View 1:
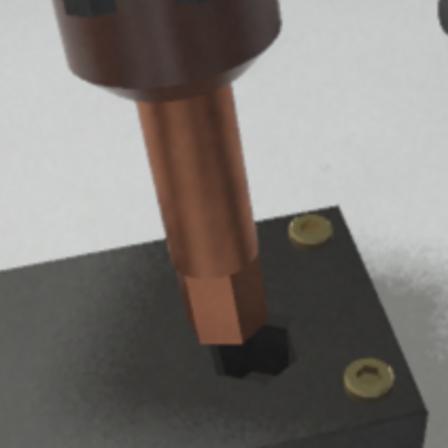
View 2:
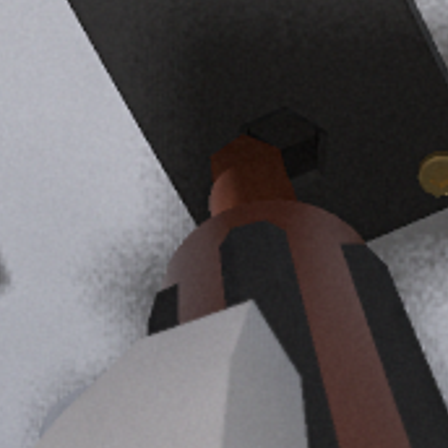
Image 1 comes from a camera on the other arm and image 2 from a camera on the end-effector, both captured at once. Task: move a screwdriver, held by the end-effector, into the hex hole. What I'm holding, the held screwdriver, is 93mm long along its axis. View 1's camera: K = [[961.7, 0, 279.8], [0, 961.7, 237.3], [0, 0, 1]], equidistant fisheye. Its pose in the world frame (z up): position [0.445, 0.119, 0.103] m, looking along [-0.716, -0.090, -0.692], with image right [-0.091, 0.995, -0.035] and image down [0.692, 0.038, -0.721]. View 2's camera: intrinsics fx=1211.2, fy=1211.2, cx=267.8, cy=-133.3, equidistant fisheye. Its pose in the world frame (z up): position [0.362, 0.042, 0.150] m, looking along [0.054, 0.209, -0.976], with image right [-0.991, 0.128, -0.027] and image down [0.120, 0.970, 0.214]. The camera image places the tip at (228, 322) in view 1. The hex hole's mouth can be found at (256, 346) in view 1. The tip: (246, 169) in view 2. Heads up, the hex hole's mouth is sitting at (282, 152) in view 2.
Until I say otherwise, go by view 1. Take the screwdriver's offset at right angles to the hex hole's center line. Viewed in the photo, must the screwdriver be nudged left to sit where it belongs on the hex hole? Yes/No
No
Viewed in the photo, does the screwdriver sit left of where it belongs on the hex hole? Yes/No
Yes
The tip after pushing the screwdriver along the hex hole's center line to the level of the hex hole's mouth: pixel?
(234, 369)
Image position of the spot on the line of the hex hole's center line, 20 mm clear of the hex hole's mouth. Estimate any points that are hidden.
(246, 223)
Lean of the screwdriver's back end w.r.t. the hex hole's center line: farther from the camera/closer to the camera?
Farther
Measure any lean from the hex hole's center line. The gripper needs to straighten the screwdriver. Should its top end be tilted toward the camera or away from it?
toward
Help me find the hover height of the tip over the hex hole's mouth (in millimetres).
8.4 mm
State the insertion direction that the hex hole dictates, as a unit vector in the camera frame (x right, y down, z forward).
[0.04, 0.72, 0.69]
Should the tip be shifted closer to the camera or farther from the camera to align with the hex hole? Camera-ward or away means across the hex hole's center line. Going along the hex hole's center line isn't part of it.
Farther
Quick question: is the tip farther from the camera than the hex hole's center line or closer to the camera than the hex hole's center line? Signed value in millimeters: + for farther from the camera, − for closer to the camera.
-3.3
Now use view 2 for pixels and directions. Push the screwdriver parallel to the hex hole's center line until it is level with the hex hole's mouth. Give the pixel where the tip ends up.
(249, 139)
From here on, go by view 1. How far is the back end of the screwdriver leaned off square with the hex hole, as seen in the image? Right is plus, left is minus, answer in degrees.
-4°
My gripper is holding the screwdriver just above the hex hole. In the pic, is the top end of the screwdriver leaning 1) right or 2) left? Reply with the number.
2
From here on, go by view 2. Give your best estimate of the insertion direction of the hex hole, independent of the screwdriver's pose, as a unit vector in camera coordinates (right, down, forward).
[0.03, -0.21, 0.98]
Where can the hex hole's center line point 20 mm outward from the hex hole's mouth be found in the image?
(279, 231)
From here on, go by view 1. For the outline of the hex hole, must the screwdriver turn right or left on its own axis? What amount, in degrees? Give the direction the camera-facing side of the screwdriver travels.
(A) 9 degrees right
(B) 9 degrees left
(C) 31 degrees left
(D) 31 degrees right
B
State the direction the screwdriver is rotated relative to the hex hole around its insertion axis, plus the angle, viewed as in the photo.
counterclockwise, 9°
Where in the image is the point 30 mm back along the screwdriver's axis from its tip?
(181, 81)
